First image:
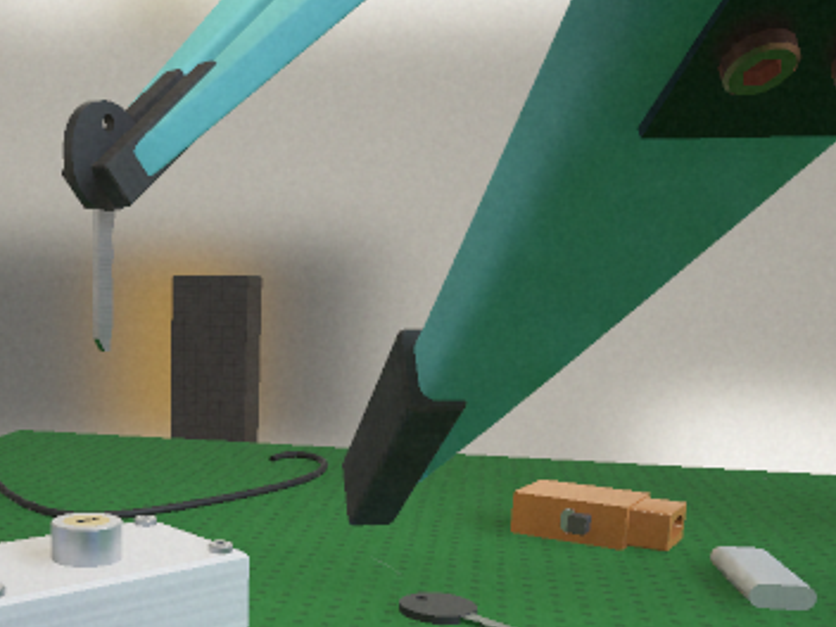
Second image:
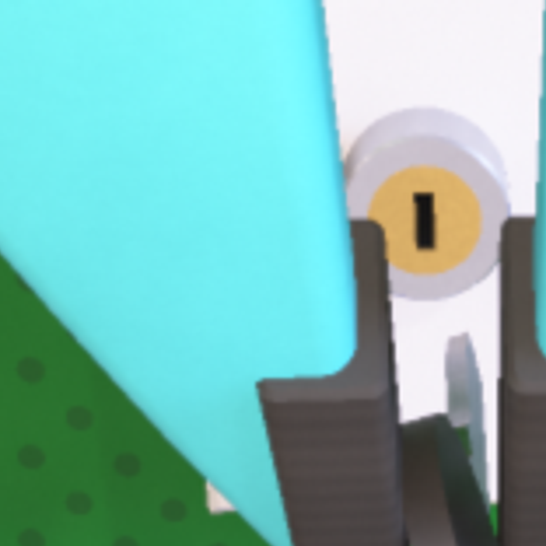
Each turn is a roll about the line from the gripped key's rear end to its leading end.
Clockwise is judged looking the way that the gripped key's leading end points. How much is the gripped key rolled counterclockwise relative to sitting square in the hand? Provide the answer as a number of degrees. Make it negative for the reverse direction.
16

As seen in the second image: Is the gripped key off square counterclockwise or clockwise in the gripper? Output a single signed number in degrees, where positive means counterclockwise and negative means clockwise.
16

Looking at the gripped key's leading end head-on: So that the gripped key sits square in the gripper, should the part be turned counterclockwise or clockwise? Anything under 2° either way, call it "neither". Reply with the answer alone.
counterclockwise

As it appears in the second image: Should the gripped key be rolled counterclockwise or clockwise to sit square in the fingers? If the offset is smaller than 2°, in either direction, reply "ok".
clockwise
